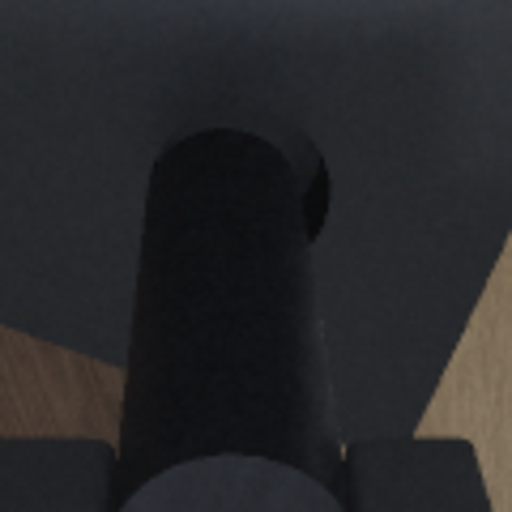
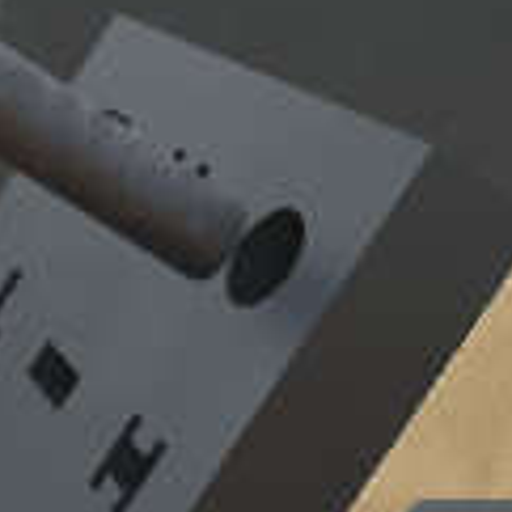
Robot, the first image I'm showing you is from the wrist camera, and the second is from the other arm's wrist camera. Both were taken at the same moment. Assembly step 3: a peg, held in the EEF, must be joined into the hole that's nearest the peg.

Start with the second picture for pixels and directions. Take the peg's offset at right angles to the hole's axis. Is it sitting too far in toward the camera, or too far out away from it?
Too far out away from it
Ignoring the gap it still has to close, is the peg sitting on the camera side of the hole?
No
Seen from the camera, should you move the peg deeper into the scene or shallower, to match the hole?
Shallower
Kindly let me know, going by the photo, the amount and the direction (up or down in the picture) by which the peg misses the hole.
Down, 3 mm
